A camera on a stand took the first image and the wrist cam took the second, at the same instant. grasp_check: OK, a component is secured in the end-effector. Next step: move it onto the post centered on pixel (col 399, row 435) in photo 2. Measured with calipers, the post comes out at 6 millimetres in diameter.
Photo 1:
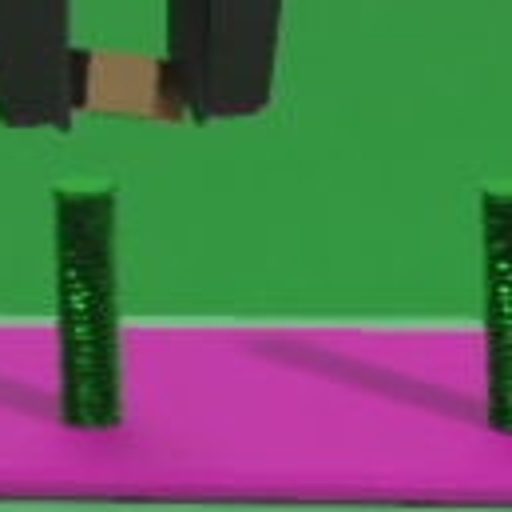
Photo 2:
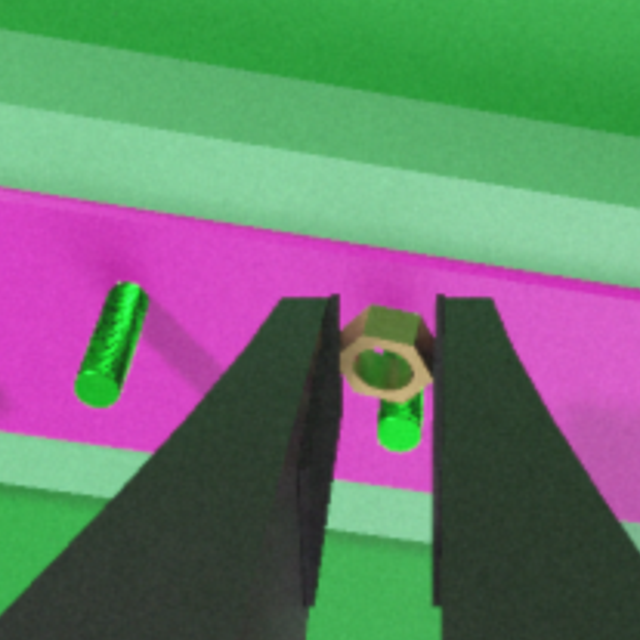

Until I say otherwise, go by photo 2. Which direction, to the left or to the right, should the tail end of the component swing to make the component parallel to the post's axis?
Right
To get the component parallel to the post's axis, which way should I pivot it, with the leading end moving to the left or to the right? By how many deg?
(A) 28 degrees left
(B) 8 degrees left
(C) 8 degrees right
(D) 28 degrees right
B
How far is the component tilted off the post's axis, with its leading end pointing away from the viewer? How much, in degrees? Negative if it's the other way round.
-14
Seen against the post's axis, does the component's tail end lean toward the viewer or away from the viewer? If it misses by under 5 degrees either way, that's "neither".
Away
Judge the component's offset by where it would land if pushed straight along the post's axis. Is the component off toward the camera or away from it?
toward
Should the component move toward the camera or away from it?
away
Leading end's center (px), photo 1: (118,116)
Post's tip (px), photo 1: (84,184)
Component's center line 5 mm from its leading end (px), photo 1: (124,55)
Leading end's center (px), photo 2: (391,336)
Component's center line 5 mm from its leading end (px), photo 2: (383,369)
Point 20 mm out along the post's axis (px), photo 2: (393,540)
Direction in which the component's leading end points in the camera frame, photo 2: [0.16, -0.73, 0.67]
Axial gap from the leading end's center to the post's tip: 12.4 mm
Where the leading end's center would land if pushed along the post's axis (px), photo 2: (395,278)
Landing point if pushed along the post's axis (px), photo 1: (122,262)
